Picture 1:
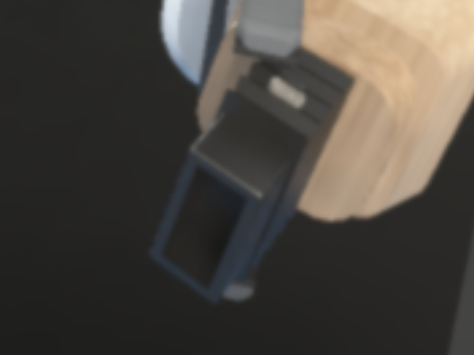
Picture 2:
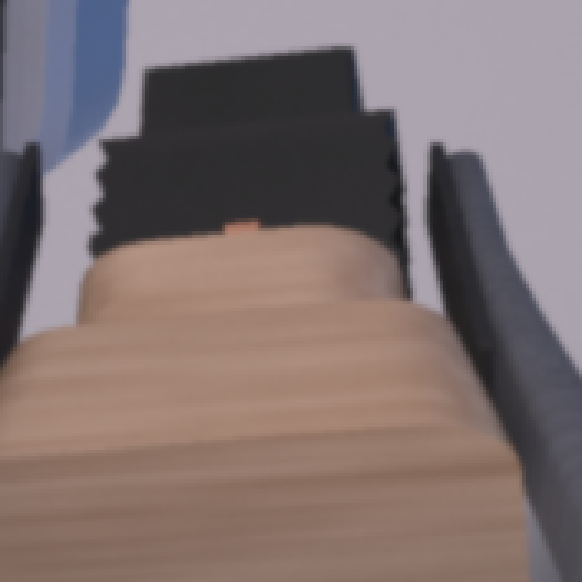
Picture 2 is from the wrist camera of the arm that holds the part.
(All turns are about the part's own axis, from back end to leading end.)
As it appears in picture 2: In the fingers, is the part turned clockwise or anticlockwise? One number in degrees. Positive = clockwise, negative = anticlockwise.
-10
